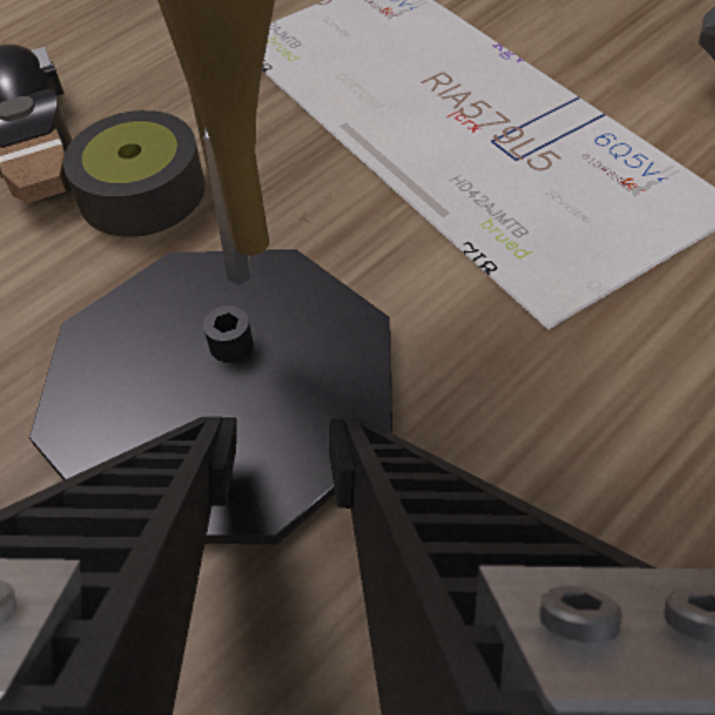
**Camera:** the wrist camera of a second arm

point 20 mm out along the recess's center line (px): (206, 244)

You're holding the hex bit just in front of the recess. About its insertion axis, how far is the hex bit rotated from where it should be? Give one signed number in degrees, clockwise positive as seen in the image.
-9°

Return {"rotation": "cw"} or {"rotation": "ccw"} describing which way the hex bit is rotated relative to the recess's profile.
{"rotation": "ccw"}
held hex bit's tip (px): (239, 274)
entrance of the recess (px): (225, 322)

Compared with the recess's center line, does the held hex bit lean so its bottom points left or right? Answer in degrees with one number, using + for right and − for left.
-2
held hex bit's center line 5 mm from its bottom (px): (236, 258)
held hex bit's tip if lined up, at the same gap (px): (215, 278)
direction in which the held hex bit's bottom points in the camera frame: [0.01, 0.44, 0.90]
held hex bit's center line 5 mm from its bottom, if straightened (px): (234, 253)

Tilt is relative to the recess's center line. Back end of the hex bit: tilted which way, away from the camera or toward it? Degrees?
Toward the camera, 11°
